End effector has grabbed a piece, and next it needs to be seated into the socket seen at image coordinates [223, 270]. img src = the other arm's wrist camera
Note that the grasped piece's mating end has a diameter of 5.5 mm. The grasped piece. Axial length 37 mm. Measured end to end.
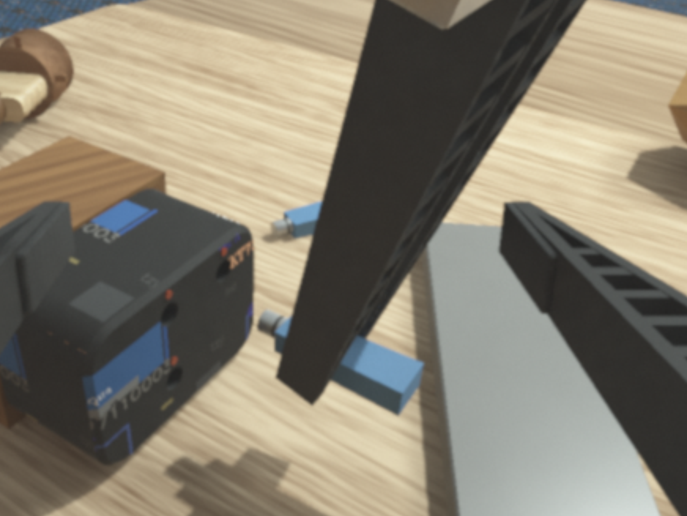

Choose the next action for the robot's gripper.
Shift the piece 6.7 mm toward the top of the picture and 4.5 mm to the far side. Then guide it straight in.
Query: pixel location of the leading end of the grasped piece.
(263, 320)
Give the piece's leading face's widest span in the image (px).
24 px
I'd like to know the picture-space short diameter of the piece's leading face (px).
10 px
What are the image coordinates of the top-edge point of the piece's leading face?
(268, 309)
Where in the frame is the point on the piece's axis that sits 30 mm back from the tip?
(380, 375)
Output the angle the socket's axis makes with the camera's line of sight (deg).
60°
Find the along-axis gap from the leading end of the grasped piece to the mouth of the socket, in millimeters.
17.5 mm
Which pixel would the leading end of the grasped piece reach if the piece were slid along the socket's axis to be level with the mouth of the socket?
(203, 292)
